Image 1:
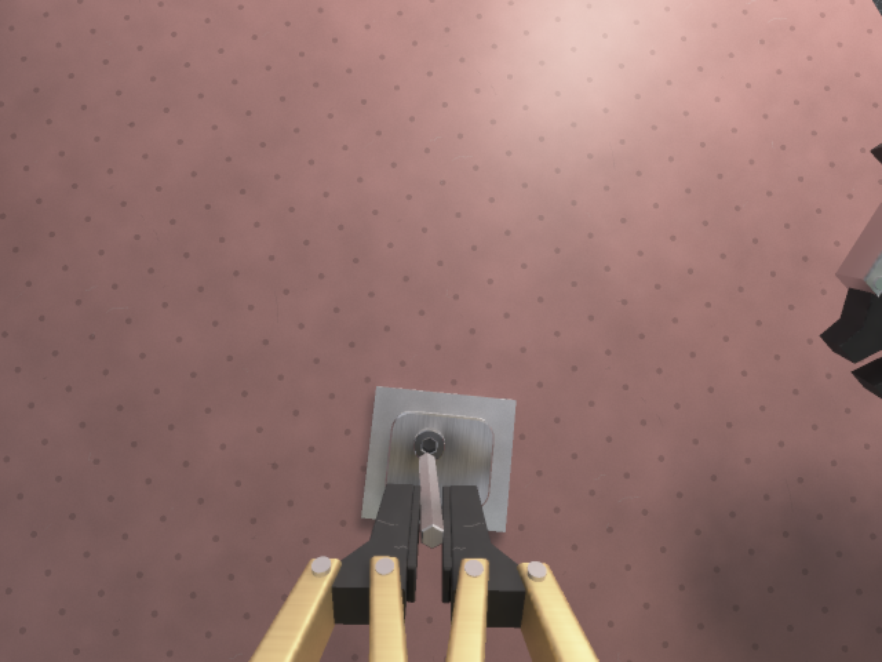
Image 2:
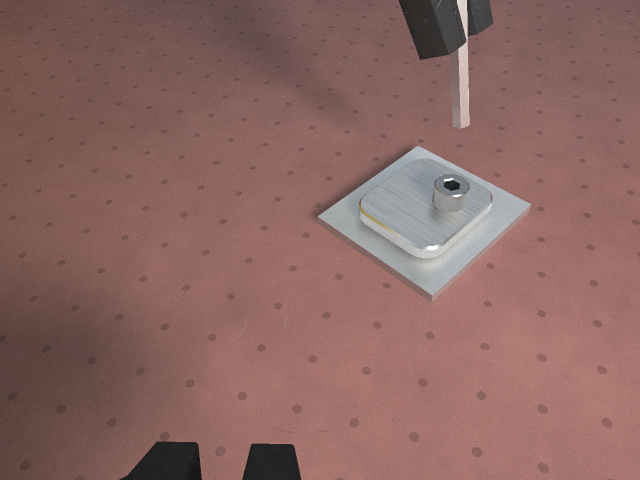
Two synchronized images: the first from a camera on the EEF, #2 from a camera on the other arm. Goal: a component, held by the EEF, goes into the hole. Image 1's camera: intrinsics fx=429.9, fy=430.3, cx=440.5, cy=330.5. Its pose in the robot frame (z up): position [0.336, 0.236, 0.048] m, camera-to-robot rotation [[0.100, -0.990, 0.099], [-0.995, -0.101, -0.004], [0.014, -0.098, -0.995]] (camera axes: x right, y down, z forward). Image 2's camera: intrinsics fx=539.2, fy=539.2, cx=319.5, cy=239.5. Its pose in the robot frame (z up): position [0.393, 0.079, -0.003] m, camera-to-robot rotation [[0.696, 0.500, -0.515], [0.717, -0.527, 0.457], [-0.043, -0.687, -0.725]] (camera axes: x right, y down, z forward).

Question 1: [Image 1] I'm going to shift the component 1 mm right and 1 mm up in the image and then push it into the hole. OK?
Not yet. Swing the component's tail end 3° left and 10° up in the image, pivoting on its tip. Roll it 4° clockwise, as seen from its tail end. Then make that move, and push it straight in.

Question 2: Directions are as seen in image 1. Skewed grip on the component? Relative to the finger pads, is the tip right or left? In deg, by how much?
3° left
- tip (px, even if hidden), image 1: (426, 461)
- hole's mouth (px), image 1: (429, 446)
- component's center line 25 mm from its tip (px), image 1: (428, 488)
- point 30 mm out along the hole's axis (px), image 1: (428, 458)
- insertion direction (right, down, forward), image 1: [-0.01, 0.10, 1.00]
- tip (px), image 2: (461, 124)
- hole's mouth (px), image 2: (452, 184)
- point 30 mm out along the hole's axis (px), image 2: (462, 124)
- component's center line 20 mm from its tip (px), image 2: (459, 76)
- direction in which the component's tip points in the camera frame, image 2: [0.20, 0.72, 0.66]
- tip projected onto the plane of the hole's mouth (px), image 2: (450, 182)
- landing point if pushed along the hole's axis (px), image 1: (428, 448)

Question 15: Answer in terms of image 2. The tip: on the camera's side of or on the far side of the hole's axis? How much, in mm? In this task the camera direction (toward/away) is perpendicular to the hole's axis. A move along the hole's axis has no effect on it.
1 mm to the far side

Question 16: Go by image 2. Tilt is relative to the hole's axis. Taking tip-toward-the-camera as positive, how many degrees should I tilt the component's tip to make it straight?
-2 degrees
